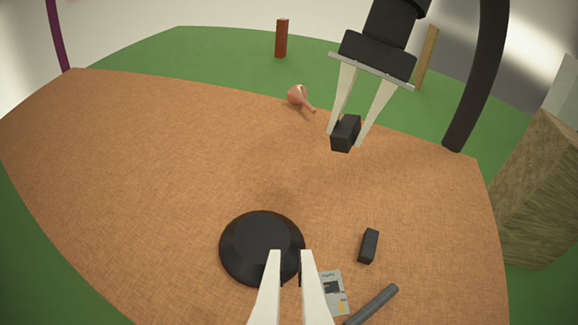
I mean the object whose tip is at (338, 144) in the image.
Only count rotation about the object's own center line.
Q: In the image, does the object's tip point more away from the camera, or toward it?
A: toward

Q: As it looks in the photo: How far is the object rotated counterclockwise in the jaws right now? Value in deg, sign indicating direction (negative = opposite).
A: 22

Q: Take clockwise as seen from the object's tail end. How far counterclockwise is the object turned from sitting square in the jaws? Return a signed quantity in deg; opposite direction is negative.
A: -22
